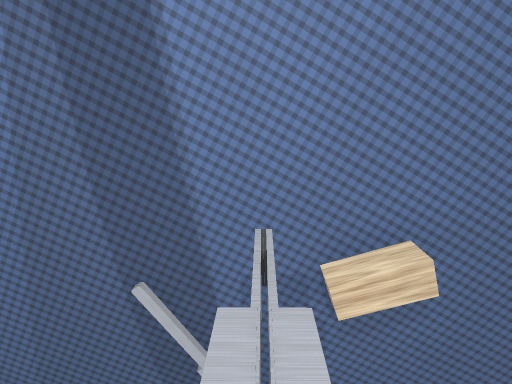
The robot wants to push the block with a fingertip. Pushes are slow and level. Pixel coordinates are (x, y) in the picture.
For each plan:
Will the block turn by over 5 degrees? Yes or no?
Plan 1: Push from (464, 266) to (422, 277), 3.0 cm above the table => No
